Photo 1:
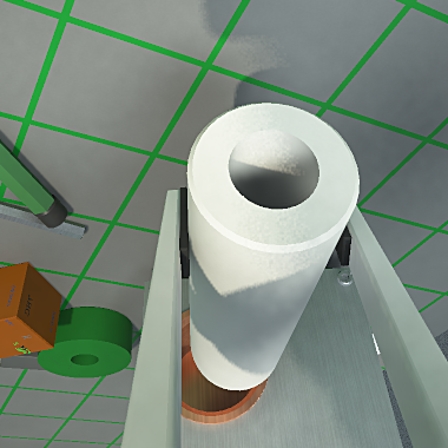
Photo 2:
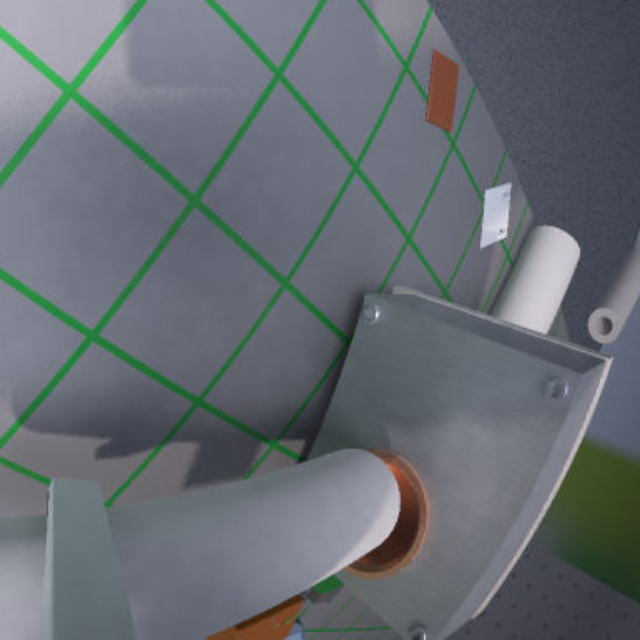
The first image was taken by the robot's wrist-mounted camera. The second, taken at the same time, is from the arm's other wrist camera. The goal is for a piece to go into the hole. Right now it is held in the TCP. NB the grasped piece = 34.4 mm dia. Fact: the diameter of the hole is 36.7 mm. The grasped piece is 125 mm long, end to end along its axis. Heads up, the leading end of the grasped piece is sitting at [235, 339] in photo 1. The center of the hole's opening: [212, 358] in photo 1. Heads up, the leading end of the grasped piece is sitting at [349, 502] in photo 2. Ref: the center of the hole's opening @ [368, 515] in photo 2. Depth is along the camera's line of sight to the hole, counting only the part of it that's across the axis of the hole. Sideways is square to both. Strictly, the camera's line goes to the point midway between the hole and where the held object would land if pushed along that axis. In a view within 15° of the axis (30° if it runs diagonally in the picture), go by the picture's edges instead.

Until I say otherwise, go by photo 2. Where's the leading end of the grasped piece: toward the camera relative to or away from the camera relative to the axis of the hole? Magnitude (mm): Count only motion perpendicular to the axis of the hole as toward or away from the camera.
Toward, 7 mm
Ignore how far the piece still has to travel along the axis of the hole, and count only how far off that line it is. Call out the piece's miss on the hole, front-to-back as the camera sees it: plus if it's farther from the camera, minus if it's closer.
-7 mm
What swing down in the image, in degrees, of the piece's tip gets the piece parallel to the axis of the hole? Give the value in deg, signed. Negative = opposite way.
+5
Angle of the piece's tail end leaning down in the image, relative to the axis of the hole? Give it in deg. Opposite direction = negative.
+5
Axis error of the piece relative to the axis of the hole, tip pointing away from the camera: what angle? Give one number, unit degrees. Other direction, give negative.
+8
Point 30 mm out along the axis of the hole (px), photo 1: [210, 324]
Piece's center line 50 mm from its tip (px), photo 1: [245, 294]
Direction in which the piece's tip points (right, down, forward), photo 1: [-0.04, 0.62, 0.78]
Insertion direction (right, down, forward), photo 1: [0.01, 0.74, 0.67]
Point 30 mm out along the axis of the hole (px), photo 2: [303, 537]
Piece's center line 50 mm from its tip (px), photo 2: [235, 550]
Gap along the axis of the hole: 15 mm
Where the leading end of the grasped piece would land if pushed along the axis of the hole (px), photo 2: [379, 492]
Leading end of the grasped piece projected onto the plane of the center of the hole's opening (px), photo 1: [235, 356]
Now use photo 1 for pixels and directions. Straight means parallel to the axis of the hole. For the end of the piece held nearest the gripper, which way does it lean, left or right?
right
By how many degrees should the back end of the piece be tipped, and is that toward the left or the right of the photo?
3°, toward the left.
